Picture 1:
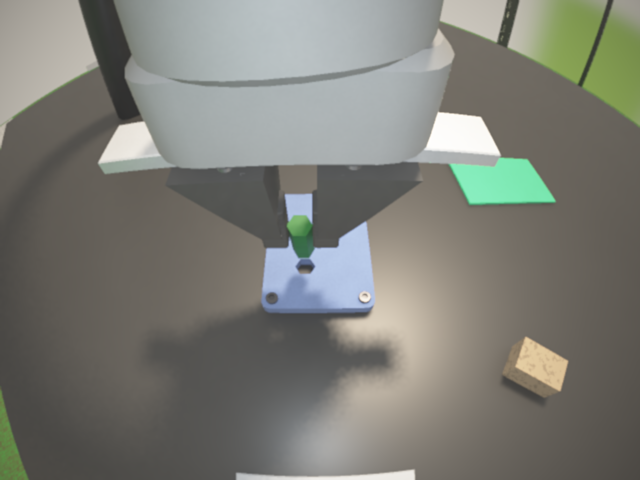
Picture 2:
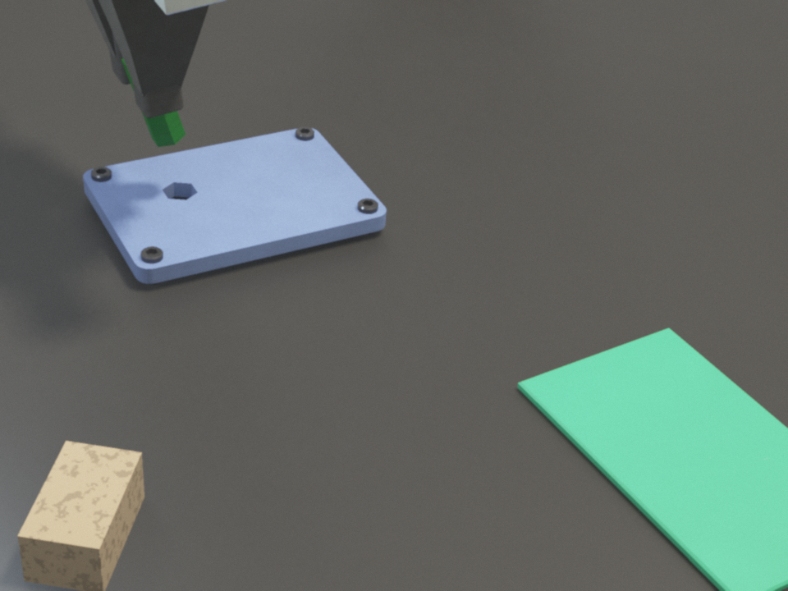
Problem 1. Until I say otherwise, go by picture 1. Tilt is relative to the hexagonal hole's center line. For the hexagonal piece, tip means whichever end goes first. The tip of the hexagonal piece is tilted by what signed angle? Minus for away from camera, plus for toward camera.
-15.9°
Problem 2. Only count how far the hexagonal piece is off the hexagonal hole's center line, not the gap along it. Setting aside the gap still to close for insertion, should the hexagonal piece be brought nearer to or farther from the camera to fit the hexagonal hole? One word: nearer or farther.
farther
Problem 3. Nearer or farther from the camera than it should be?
nearer
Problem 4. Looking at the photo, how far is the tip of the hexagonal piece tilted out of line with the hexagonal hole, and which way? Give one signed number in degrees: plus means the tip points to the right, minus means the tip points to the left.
2.0°
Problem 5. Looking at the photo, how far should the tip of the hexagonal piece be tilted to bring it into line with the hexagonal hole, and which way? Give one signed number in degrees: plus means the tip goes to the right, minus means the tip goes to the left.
-2.0°
